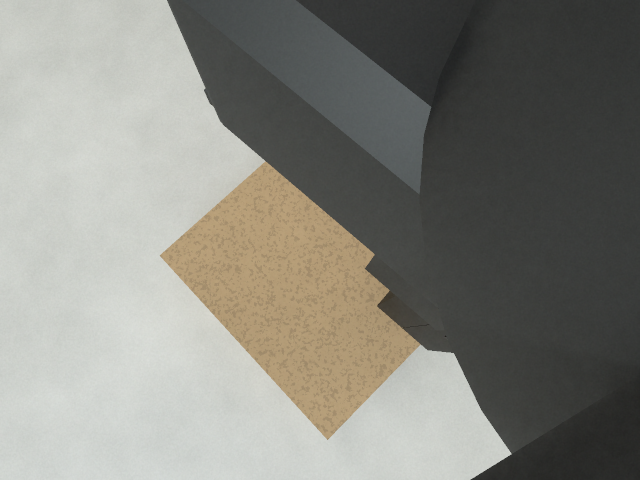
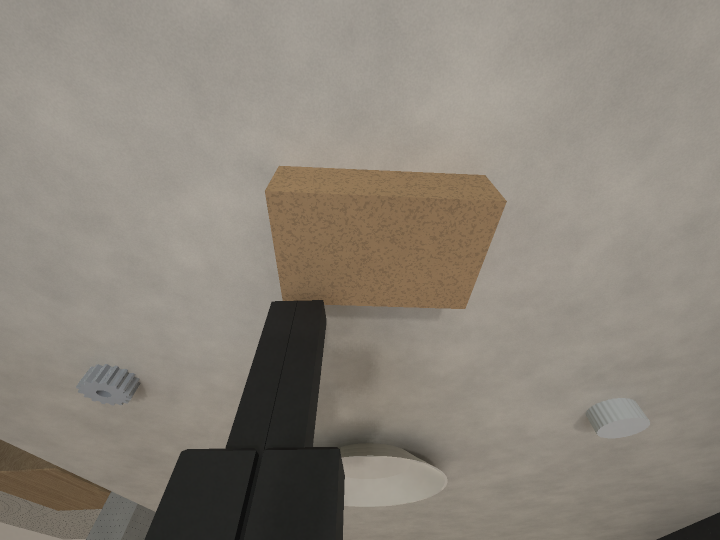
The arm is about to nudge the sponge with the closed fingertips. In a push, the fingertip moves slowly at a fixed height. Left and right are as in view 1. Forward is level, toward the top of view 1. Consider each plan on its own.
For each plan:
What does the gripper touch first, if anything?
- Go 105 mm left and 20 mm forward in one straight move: Nothing
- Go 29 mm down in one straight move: The sponge
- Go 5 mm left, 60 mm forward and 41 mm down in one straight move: The sponge
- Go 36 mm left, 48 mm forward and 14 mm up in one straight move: Nothing
